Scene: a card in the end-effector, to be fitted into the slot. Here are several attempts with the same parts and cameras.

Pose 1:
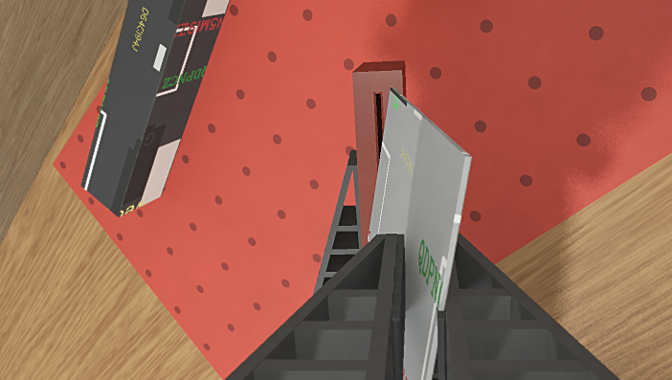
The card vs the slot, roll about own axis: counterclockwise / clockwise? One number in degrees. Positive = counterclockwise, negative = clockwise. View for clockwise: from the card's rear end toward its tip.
-11
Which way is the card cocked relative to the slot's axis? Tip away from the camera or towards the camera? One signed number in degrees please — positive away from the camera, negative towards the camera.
2
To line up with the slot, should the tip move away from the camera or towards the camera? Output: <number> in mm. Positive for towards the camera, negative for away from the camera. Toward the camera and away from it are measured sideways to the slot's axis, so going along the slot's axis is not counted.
-3.8
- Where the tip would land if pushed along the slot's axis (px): (380, 170)
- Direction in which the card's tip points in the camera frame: [-0.10, -0.21, 0.97]

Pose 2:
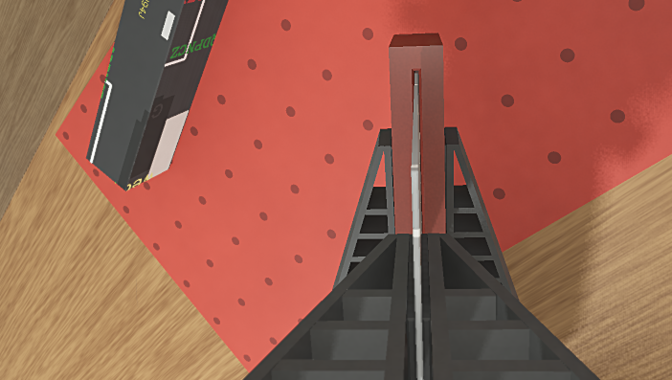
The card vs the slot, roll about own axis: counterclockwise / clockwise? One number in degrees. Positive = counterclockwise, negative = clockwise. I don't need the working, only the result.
0
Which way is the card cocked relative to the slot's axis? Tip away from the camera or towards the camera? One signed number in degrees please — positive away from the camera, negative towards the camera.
0
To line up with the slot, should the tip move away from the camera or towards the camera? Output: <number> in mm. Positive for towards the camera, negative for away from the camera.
0.1
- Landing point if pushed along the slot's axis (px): (418, 167)
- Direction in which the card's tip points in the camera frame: [0.06, -0.27, 0.96]

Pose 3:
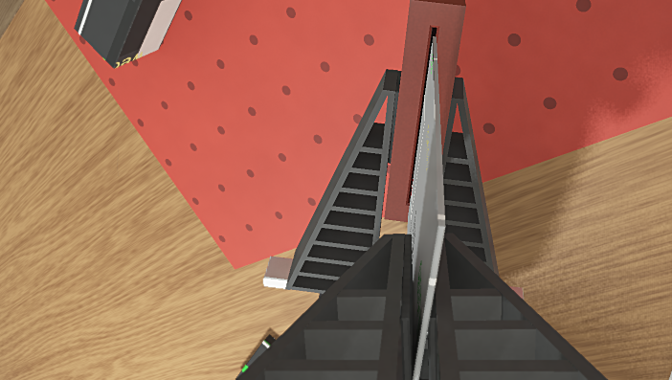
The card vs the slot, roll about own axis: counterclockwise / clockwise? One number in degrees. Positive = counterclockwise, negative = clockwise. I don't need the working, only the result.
0
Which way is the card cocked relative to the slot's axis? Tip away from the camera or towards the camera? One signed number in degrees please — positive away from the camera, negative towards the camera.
0
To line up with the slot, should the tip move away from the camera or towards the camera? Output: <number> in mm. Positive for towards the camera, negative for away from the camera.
0.0
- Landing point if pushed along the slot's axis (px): (421, 122)
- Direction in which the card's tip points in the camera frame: [0.07, -0.44, 0.89]

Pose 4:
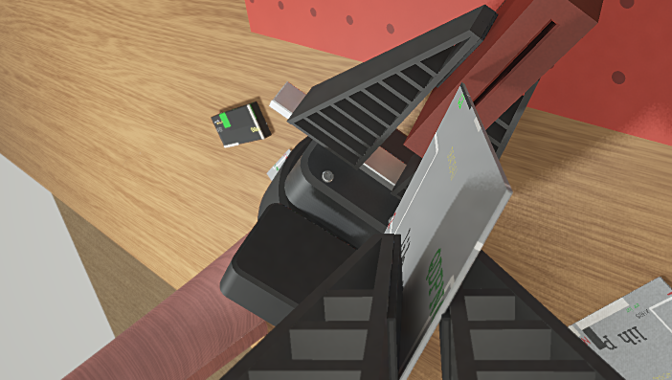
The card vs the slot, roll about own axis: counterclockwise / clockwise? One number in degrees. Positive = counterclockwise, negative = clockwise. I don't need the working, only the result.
10
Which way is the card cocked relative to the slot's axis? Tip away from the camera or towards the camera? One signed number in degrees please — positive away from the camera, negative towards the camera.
30
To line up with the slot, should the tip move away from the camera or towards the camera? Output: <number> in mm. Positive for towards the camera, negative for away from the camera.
22.7
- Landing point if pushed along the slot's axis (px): (434, 137)
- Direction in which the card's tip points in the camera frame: [0.06, -0.27, 0.96]

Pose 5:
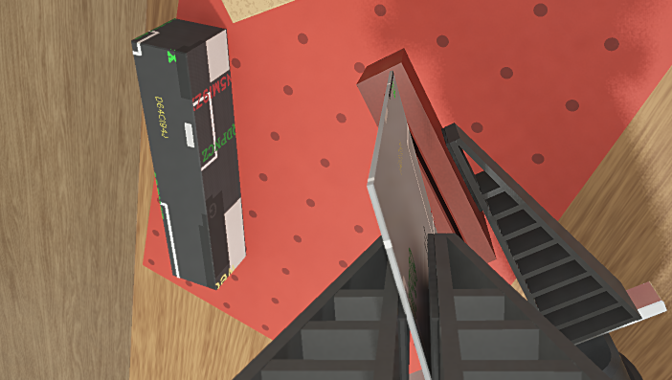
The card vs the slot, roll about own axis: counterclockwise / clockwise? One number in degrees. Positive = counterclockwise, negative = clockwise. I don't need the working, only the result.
-11
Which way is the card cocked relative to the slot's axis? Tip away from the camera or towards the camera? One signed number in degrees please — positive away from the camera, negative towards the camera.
-2
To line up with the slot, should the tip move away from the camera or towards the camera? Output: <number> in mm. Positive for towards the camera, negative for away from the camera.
-7.3
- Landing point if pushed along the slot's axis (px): (416, 151)
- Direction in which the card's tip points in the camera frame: [0.05, -0.30, 0.95]

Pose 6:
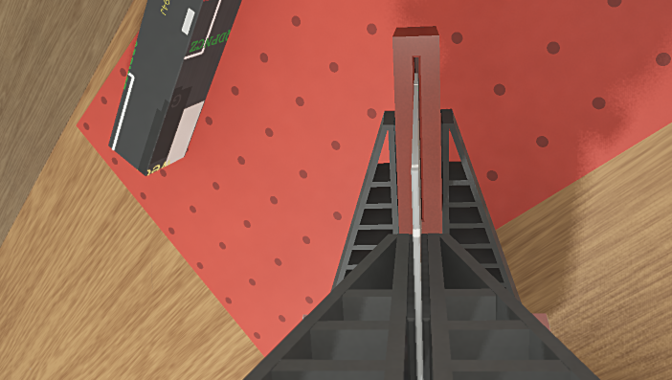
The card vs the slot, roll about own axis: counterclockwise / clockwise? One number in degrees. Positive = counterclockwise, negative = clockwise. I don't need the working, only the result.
0
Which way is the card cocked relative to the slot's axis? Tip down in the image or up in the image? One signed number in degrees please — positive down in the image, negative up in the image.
0
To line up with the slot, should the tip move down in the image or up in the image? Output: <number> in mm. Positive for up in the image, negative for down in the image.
0.2
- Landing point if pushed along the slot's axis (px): (418, 142)
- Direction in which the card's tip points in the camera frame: [0.06, -0.27, 0.96]

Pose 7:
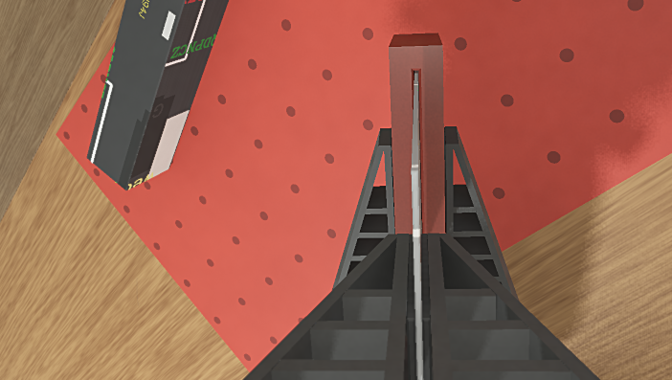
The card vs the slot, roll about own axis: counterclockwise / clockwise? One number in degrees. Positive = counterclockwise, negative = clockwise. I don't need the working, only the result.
0
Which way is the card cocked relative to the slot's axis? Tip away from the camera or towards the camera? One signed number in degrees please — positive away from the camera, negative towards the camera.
0
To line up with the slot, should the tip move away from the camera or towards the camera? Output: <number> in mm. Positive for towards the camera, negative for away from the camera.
0.0
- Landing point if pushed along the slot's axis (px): (418, 166)
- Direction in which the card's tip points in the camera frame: [0.06, -0.27, 0.96]

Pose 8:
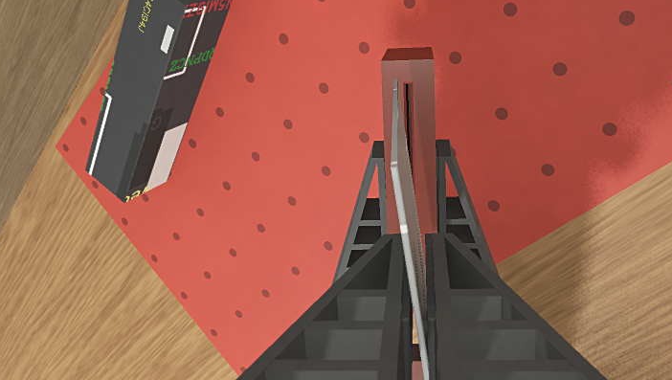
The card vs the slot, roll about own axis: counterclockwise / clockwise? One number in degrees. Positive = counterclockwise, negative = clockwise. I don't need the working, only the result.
7
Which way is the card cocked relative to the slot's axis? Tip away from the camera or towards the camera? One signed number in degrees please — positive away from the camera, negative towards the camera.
0
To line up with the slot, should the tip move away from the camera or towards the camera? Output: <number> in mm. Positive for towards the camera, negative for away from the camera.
-2.5
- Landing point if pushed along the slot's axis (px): (410, 170)
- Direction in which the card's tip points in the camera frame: [0.03, -0.25, 0.97]
